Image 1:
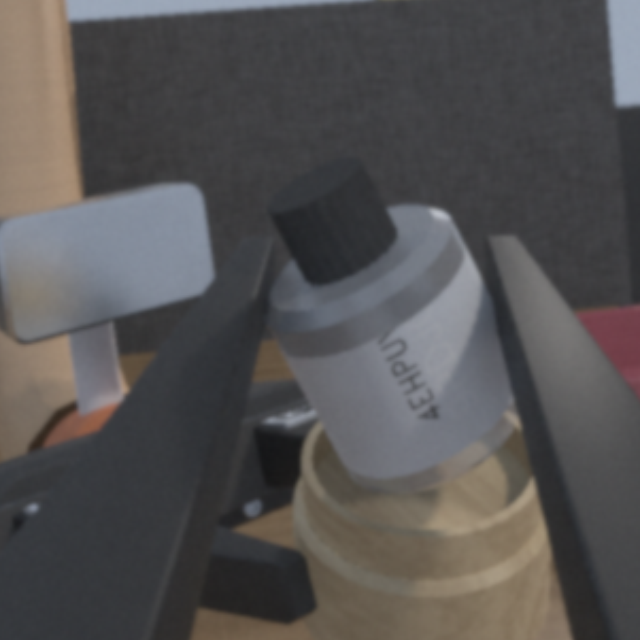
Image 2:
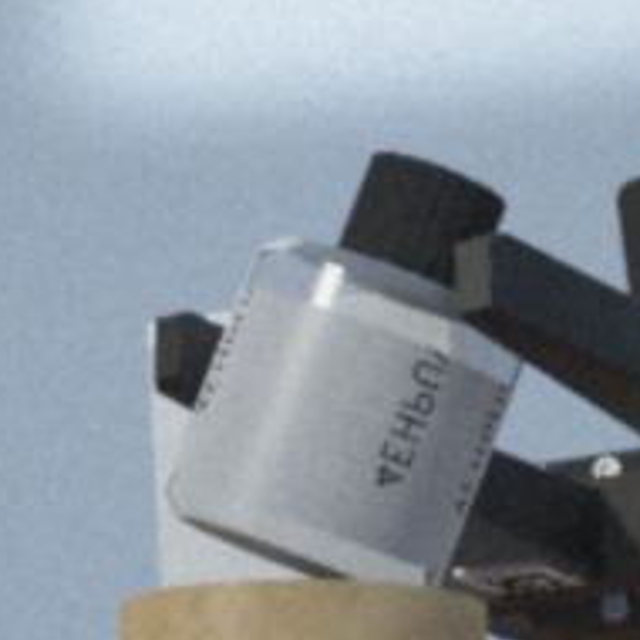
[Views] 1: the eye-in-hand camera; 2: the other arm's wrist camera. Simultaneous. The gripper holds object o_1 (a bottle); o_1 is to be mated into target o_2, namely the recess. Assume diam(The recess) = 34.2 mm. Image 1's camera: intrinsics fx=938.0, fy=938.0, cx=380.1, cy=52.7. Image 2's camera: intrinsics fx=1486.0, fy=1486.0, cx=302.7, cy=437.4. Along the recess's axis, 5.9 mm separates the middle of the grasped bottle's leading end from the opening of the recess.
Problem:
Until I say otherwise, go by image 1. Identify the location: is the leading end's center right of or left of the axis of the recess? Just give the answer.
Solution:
right

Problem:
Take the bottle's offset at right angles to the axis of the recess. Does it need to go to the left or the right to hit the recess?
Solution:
left

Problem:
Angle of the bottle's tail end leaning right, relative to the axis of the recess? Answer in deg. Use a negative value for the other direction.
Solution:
-25.8

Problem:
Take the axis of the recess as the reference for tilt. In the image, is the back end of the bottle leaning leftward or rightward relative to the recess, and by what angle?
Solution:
Leftward, 25.8°

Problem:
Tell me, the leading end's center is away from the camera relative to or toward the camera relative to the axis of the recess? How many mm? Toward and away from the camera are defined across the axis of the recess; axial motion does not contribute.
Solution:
toward, 1.9 mm

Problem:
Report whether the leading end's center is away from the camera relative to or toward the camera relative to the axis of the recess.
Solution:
toward
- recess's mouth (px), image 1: (422, 452)
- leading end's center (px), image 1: (441, 426)
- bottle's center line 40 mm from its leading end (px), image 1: (322, 200)
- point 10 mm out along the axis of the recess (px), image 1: (422, 394)
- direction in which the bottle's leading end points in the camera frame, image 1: [0.44, 0.88, 0.18]
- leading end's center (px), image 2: (292, 560)
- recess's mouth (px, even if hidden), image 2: (303, 611)
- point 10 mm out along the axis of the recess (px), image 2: (303, 515)
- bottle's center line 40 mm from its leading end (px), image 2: (429, 205)
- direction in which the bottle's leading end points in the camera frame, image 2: [-0.36, 0.93, -0.01]
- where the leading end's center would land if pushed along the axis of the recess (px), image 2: (292, 616)
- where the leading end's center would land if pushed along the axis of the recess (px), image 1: (441, 461)
